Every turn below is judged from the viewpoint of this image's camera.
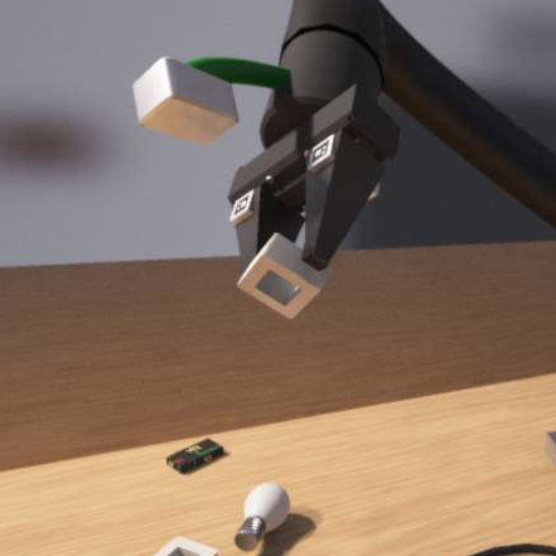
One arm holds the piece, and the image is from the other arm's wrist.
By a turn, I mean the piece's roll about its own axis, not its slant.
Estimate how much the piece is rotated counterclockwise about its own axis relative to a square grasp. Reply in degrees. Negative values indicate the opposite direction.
15
